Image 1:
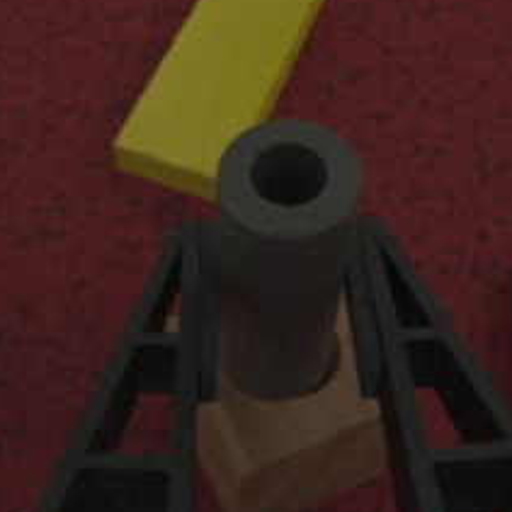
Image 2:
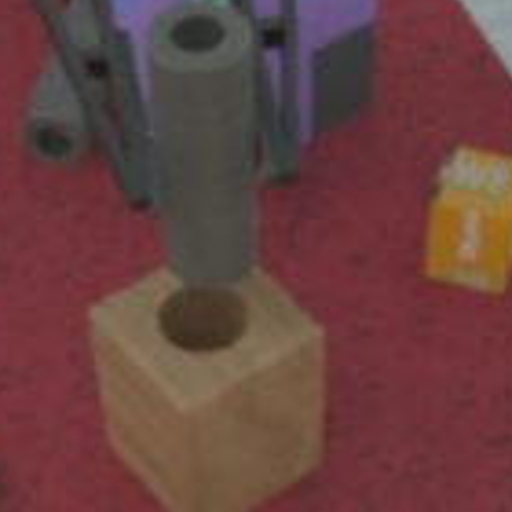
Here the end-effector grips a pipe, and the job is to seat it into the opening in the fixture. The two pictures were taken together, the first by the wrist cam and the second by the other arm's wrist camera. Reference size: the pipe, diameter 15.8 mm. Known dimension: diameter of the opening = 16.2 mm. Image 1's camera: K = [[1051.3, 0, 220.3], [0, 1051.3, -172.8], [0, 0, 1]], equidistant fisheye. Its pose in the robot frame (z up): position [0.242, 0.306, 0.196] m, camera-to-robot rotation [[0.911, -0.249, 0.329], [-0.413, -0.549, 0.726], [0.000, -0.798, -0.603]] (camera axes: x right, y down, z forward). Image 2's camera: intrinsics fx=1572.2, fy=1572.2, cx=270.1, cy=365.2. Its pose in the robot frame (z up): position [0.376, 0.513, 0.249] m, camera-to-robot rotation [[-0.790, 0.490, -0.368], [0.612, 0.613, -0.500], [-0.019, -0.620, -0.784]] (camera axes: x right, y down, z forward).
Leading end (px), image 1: (274, 352)
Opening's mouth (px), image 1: (289, 352)
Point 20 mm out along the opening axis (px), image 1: (297, 294)
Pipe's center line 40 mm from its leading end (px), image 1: (286, 210)
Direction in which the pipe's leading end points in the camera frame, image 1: [0.01, 0.80, 0.60]
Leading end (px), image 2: (211, 254)
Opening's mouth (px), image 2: (203, 317)
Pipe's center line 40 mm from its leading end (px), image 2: (200, 73)
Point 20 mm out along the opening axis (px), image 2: (197, 238)
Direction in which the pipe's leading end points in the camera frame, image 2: [0.01, 0.62, 0.78]
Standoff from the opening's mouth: 10.4 mm
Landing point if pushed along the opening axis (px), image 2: (214, 294)
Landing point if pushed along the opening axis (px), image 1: (271, 379)
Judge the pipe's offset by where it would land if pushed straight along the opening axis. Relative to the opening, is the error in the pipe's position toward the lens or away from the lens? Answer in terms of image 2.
Away from the lens
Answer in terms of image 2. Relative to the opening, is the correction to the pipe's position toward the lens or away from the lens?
Toward the lens
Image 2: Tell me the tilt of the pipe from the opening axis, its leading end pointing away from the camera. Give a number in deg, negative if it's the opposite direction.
0
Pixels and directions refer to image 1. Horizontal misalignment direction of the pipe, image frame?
left
